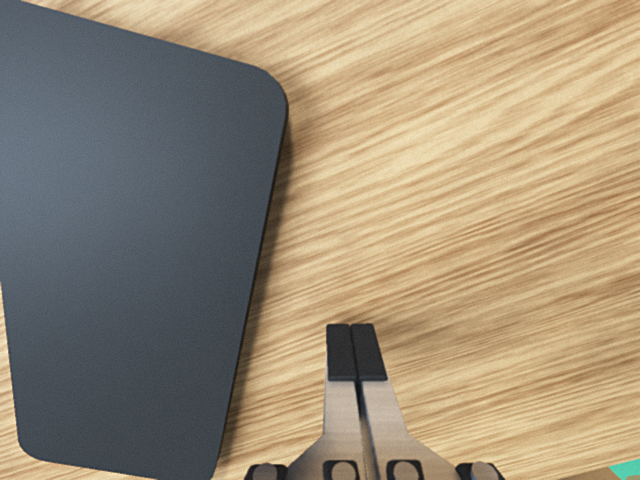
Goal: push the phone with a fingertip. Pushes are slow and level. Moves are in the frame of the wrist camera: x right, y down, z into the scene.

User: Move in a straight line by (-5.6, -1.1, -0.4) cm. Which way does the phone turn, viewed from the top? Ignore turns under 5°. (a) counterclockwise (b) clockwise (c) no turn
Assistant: c

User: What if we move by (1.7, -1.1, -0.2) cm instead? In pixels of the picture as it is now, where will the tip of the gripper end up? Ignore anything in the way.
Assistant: (398, 314)
